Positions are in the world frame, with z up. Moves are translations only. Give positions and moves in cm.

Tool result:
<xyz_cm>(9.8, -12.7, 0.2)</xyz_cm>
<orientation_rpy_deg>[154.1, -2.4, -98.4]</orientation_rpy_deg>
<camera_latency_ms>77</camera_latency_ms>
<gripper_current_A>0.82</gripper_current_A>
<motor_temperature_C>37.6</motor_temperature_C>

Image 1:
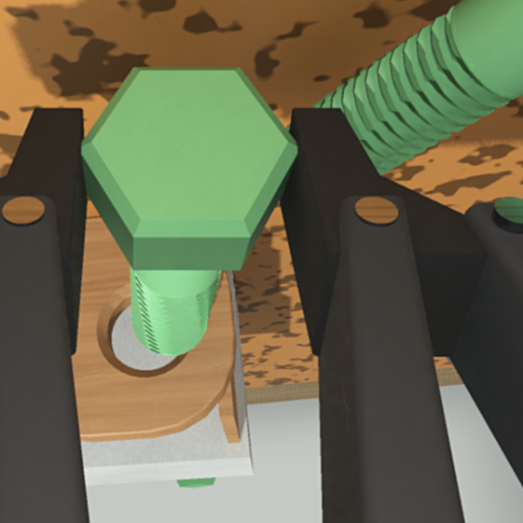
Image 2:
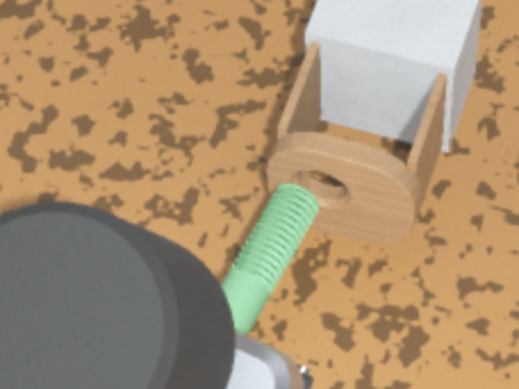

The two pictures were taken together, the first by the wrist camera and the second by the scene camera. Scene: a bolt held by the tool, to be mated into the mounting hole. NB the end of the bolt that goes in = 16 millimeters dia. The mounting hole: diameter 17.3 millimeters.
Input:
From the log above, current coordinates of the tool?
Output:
(9.8, -12.7, 0.2)
